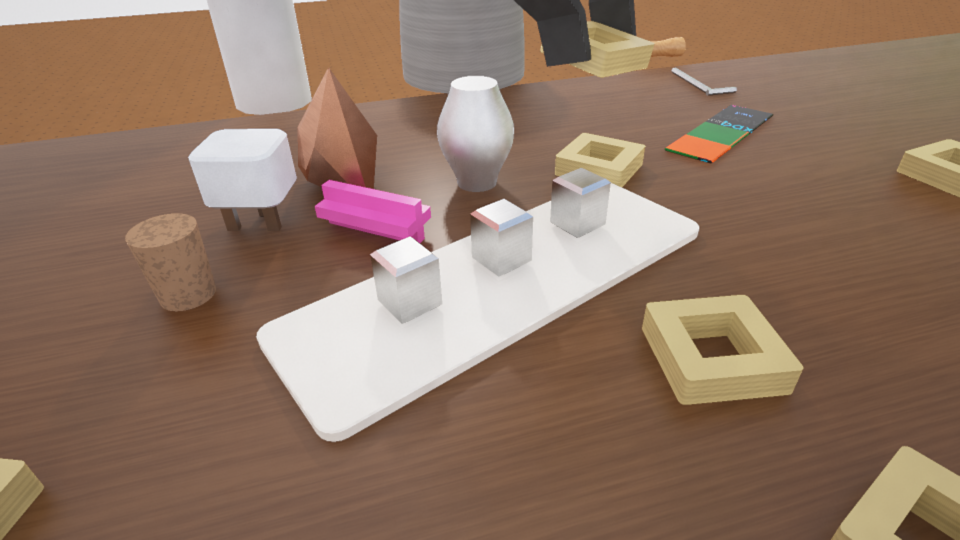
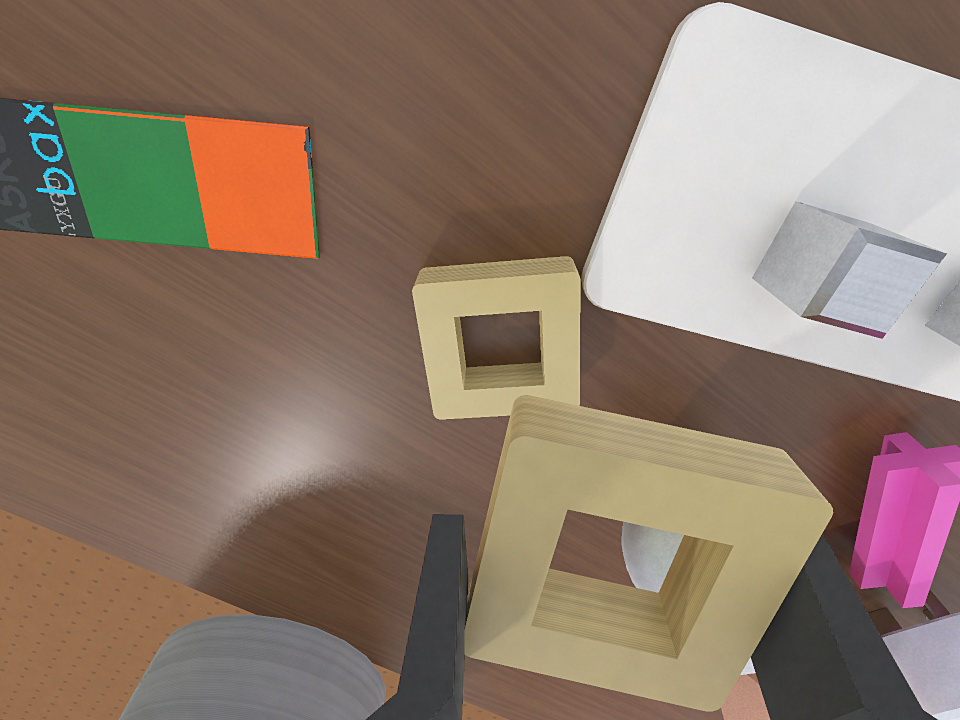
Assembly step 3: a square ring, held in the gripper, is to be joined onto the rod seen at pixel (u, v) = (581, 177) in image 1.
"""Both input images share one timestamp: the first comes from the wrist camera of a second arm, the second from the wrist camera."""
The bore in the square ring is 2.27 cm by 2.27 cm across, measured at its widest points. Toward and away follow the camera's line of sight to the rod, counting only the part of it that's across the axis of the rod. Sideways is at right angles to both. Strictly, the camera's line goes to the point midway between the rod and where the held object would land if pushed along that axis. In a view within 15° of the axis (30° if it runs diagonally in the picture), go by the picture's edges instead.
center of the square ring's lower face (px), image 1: (593, 59)
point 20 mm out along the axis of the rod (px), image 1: (585, 138)
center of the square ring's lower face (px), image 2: (613, 528)
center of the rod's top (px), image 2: (877, 290)
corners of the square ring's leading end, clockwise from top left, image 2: (515, 391), (791, 450), (694, 643), (468, 592)
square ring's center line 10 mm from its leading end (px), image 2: (622, 574)
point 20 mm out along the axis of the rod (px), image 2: (957, 334)
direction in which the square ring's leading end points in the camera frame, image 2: [0.11, -0.37, 0.92]
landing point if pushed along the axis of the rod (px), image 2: (580, 400)
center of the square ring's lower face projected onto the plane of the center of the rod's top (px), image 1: (587, 128)
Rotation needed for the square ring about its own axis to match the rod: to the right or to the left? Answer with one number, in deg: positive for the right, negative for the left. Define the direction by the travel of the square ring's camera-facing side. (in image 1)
-5
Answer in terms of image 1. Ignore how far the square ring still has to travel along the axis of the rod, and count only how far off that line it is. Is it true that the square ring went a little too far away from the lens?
Yes
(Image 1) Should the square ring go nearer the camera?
Yes
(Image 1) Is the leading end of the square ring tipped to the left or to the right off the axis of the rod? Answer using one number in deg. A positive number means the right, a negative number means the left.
-9
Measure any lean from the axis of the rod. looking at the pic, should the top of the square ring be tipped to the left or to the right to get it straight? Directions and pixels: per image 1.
left
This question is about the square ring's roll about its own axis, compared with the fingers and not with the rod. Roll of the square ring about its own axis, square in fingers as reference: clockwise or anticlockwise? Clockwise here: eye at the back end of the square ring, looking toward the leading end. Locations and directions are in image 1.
clockwise
